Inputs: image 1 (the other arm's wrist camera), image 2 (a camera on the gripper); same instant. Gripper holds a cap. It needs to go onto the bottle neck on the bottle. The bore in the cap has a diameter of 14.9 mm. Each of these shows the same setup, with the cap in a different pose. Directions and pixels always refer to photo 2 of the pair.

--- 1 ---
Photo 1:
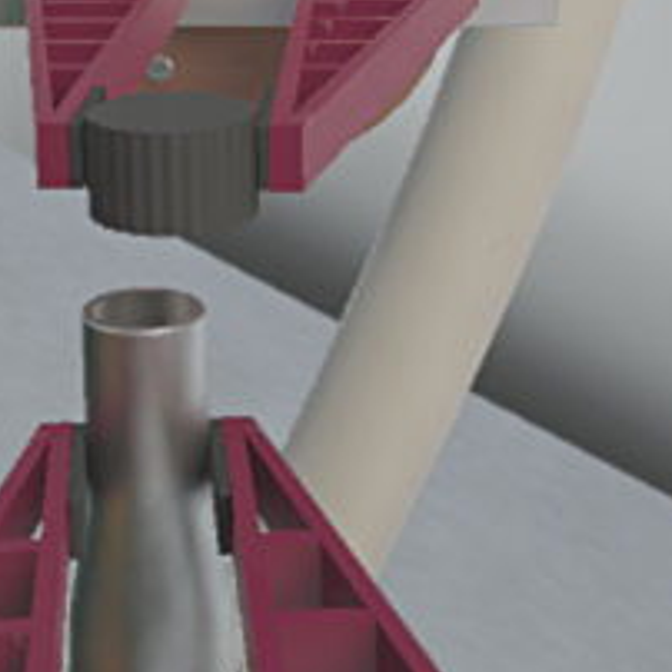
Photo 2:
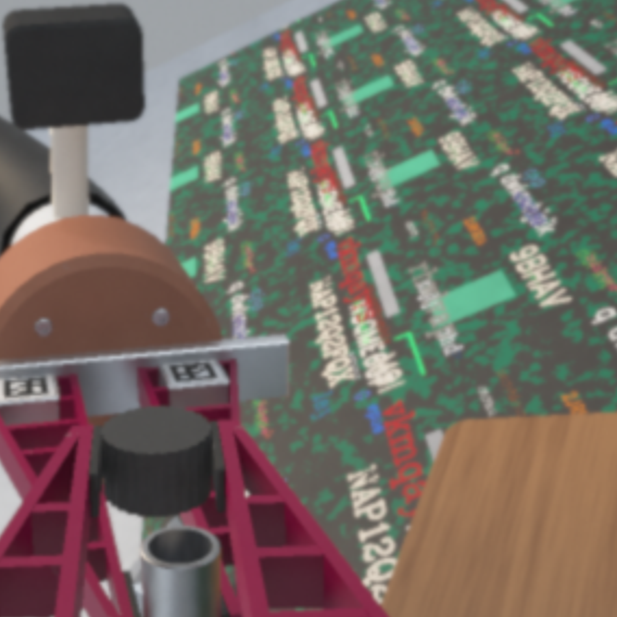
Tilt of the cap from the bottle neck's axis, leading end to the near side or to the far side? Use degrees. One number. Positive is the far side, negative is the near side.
0

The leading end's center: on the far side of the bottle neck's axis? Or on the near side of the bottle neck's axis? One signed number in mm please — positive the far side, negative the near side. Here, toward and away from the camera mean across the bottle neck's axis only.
-1

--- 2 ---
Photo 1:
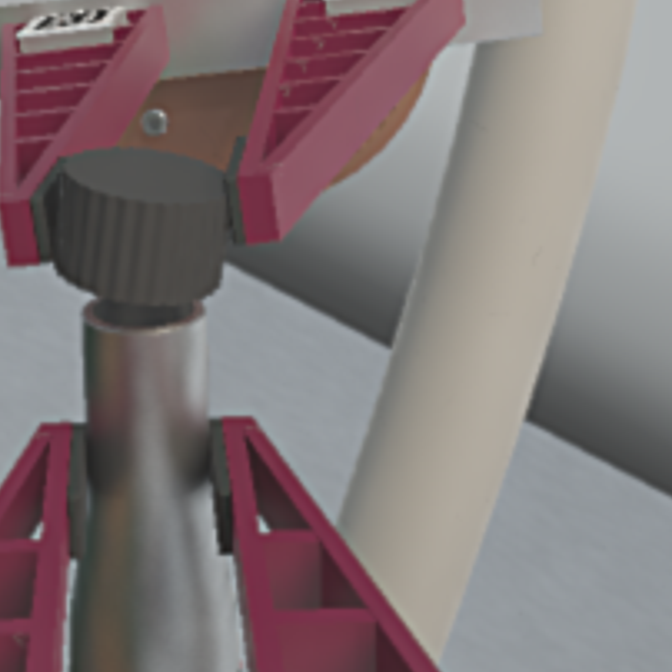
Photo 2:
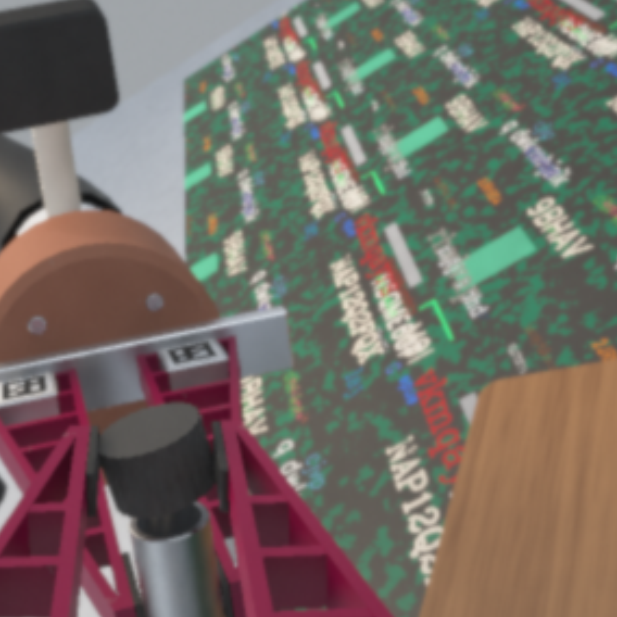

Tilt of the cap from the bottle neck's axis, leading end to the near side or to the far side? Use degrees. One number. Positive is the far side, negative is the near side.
-1

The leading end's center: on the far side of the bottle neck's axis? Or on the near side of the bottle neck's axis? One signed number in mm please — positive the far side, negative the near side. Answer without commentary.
1

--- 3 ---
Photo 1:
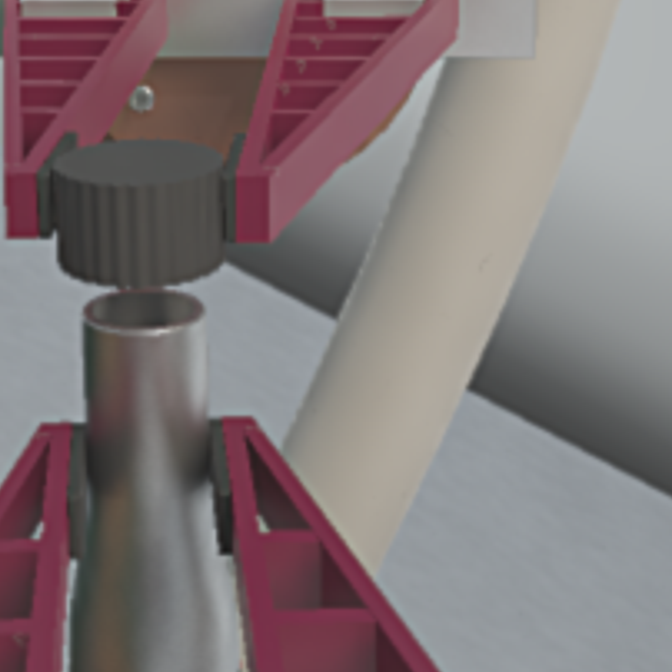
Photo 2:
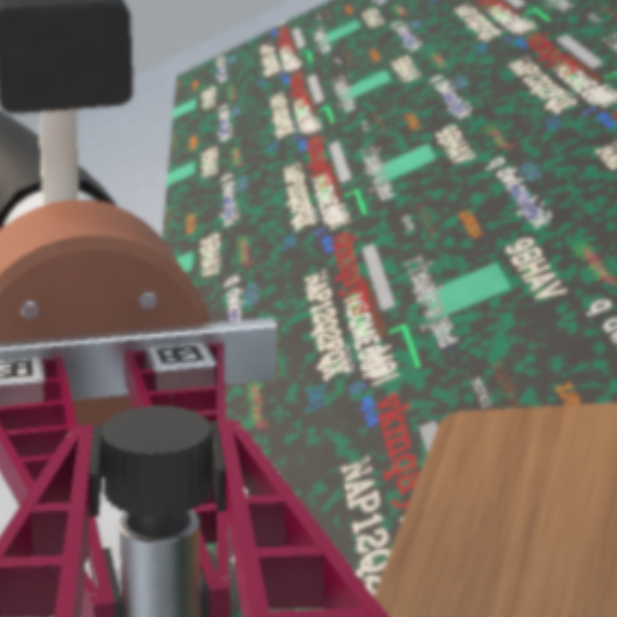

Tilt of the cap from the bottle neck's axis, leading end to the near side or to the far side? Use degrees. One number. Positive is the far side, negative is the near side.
0

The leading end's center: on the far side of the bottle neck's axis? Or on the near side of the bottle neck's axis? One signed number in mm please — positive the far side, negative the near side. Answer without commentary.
0
